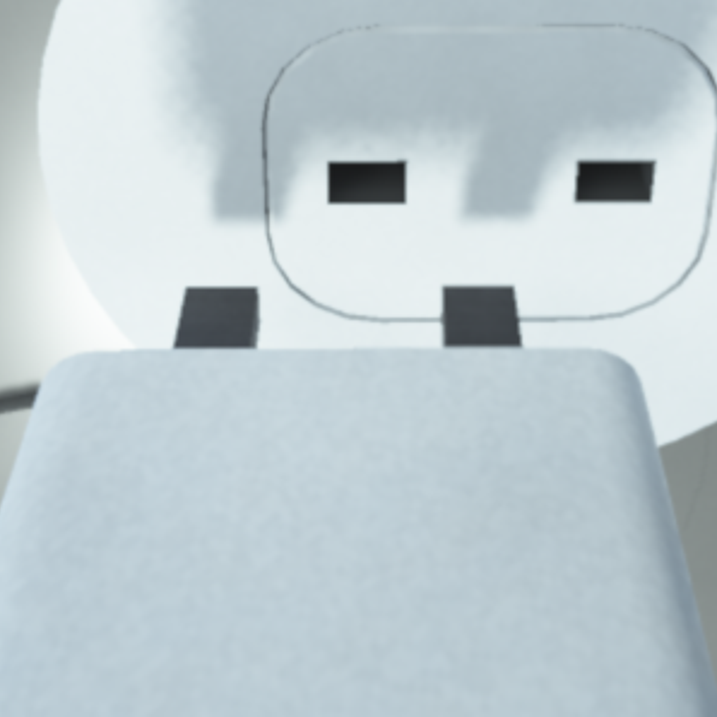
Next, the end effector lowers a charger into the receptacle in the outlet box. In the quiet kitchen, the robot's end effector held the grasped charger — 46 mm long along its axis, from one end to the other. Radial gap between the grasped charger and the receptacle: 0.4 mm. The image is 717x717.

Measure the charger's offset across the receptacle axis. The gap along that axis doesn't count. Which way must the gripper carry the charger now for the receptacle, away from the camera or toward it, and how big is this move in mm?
Toward the camera, 7.6 mm.
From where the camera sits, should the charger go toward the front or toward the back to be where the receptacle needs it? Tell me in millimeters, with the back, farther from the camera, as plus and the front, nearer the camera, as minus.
-7.6 mm
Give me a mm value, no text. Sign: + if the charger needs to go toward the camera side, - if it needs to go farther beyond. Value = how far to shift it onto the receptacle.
7.6
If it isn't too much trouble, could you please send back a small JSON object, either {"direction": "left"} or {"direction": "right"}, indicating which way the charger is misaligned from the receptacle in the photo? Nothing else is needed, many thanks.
{"direction": "left"}
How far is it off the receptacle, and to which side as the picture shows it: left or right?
12.8 mm to the left
